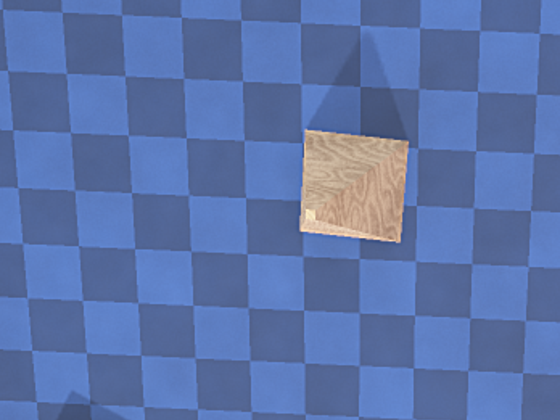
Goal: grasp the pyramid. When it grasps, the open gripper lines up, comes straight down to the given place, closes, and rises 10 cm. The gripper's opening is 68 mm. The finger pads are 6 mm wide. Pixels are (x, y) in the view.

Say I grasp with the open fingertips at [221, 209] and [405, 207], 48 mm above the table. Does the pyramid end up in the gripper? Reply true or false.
true
